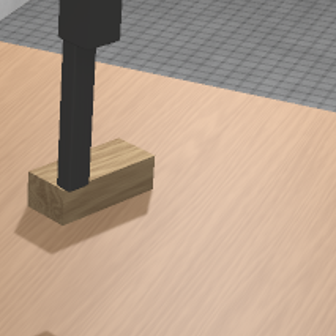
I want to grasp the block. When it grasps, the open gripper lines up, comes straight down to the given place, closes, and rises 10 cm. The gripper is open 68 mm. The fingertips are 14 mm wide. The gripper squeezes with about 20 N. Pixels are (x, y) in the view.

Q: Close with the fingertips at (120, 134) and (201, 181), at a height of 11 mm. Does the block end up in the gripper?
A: No
